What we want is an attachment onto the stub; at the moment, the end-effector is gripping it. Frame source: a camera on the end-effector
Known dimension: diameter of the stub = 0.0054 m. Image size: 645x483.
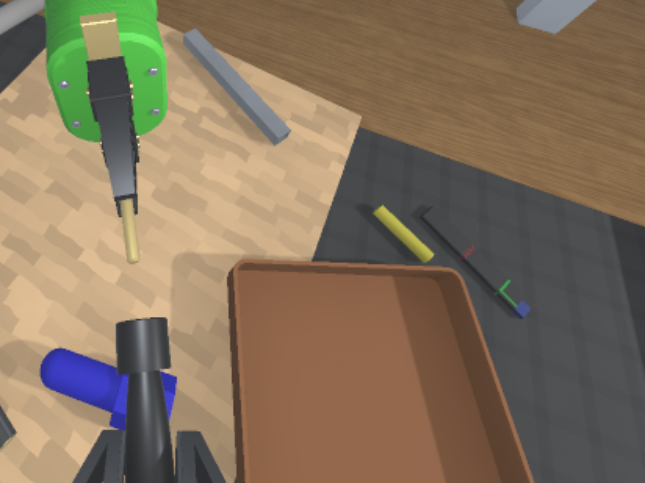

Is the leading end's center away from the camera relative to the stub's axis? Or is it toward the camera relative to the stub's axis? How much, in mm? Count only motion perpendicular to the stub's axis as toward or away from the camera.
Hard to tell from this view: somewhere between 70.0 mm toward and 60.0 mm toward. A closer look or another angle would help.
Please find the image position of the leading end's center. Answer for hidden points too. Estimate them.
(141, 320)
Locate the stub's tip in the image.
(134, 262)
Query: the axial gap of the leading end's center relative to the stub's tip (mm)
29.9
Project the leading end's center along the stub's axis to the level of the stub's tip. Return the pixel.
(125, 197)
